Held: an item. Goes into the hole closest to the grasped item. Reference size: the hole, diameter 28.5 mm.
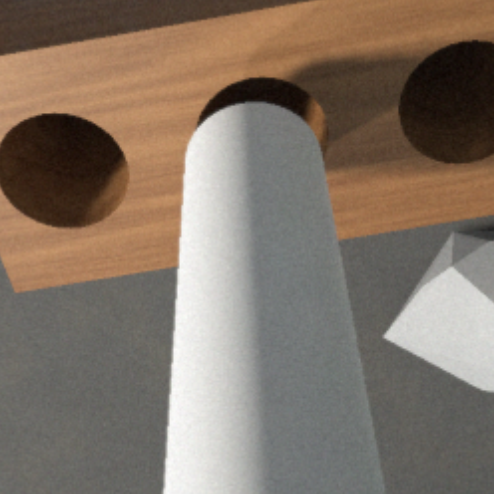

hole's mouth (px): [262, 139]
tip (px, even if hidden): [253, 161]
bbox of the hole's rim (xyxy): [195, 77, 328, 196]
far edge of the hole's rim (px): [265, 196]
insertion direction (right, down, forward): [-0.05, -0.55, 0.83]
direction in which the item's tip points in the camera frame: [-0.05, -0.56, 0.82]
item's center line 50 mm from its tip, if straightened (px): [262, 322]
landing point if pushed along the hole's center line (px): [251, 123]

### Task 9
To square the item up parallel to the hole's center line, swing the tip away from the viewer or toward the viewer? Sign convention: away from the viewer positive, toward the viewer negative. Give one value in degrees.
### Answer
1

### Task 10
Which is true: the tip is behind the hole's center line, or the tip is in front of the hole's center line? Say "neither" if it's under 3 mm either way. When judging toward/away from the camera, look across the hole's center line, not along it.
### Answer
in front
